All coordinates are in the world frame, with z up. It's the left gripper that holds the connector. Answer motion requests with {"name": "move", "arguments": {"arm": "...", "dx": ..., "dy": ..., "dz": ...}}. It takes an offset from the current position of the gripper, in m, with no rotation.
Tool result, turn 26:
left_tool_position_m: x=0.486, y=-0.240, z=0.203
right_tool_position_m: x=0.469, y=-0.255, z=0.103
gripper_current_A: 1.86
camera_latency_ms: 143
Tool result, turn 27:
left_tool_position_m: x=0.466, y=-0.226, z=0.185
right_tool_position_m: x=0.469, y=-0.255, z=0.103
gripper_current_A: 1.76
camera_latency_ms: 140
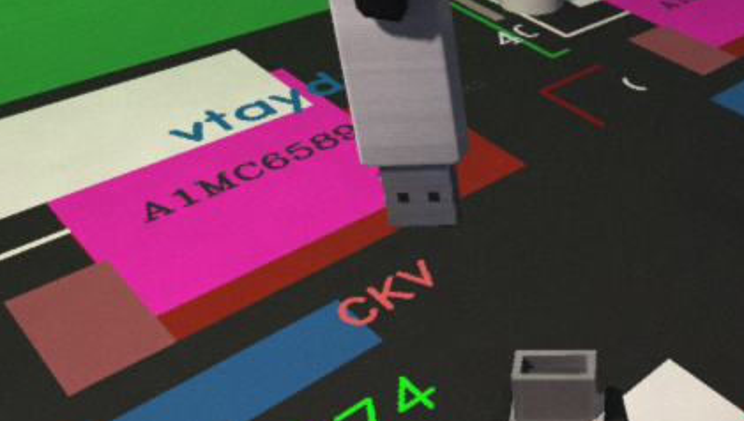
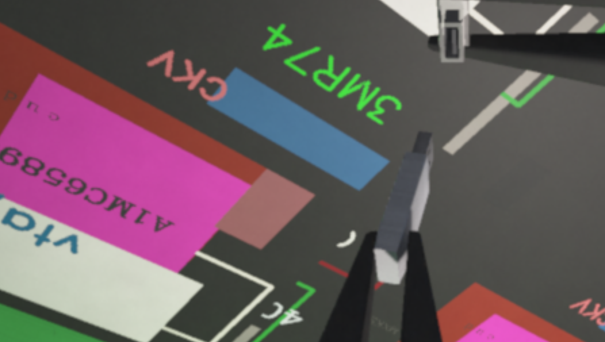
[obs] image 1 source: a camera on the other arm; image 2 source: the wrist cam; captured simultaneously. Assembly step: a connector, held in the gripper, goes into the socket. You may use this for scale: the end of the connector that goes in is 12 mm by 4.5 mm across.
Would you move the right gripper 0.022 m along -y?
{"name": "move", "arguments": {"arm": "right", "dx": 0.000, "dy": -0.022, "dz": 0.000}}
